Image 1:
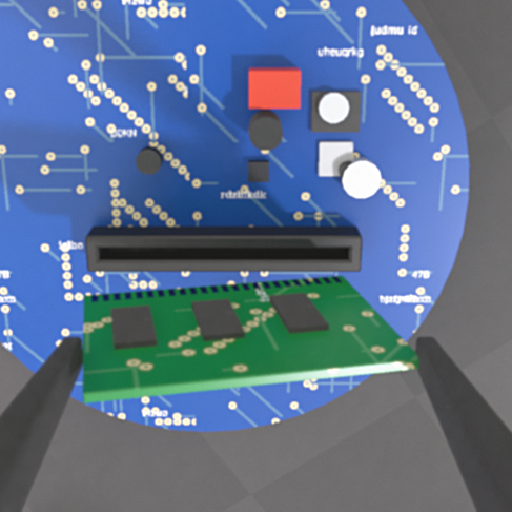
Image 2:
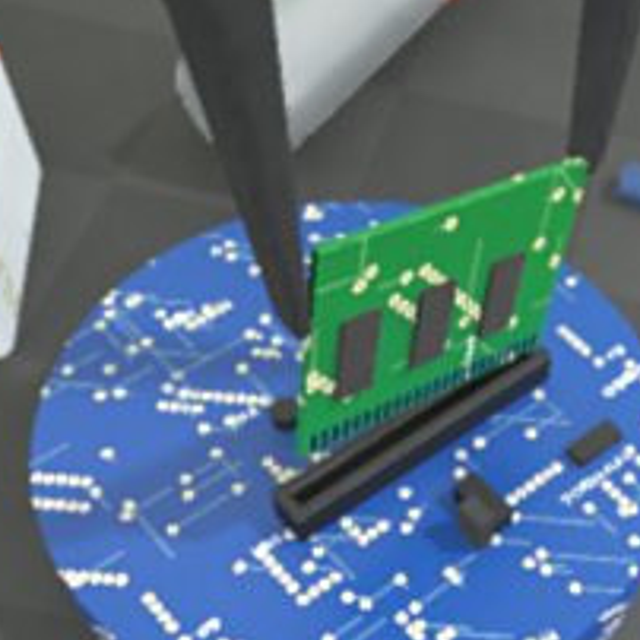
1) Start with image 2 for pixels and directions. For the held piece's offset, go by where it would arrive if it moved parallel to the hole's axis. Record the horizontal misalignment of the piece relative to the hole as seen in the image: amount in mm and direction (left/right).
1.2 mm right

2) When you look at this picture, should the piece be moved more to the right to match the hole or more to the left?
left

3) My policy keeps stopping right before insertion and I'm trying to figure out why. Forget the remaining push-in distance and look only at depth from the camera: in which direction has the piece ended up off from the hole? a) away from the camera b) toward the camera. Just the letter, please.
b

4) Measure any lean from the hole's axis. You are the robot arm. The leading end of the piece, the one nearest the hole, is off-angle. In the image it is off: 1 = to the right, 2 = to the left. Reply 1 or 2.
2

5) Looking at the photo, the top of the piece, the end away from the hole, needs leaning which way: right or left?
left

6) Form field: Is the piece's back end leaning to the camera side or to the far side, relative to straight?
The back end leans 9° to the far side.
